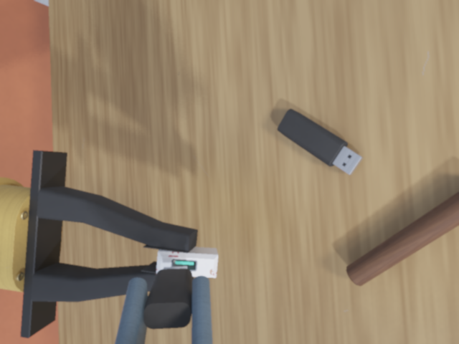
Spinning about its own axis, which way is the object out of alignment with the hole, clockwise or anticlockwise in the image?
It's out anticlockwise.

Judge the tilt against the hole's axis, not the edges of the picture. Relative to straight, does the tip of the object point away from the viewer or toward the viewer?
away

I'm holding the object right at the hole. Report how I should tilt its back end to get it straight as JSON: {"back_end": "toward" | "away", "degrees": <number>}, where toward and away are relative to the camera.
{"back_end": "away", "degrees": 2}

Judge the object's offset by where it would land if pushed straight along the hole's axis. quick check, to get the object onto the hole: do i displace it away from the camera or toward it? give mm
toward the camera, 1.3 mm

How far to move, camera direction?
1.3 mm toward the camera.

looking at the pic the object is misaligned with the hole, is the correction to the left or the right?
to the right

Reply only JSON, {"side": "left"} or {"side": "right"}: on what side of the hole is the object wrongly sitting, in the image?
{"side": "left"}

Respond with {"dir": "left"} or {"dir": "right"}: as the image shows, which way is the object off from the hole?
{"dir": "left"}
